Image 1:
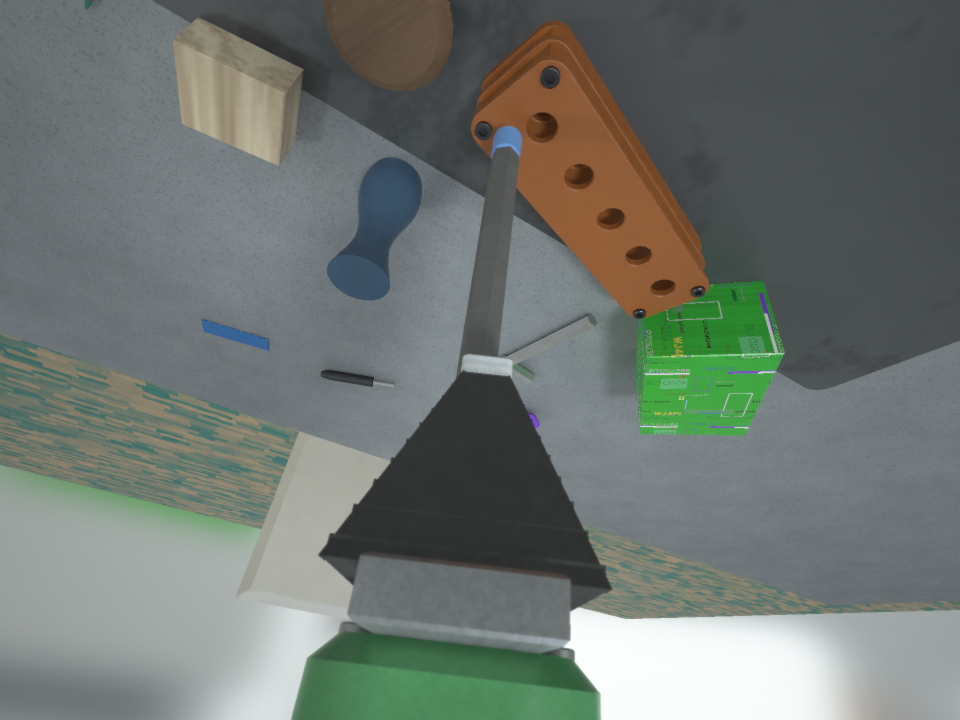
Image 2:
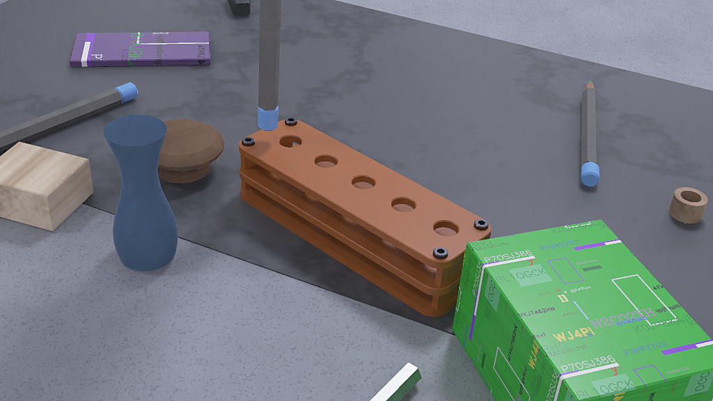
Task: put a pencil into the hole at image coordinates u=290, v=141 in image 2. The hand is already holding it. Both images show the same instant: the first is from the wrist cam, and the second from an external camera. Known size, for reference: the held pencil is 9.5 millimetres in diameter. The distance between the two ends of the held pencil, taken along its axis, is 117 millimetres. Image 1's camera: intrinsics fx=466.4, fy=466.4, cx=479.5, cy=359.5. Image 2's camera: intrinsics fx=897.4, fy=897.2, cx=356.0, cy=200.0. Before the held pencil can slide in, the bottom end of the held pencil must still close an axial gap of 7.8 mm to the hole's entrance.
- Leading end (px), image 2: (267, 126)
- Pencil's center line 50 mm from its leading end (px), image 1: (494, 240)
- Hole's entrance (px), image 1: (541, 128)
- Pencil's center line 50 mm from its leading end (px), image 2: (269, 31)
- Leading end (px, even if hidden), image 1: (508, 137)
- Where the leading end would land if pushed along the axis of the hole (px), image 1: (510, 125)
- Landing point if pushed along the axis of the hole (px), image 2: (267, 140)
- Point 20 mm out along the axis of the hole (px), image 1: (538, 162)
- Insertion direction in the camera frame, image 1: [0.13, -0.82, 0.56]
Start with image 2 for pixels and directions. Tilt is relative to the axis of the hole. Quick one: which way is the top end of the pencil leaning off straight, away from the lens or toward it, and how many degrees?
Toward the lens, 2°
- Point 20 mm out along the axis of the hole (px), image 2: (291, 104)
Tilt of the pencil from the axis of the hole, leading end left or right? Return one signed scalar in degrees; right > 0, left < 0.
-1
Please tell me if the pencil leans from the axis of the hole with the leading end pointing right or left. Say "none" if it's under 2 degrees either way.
none
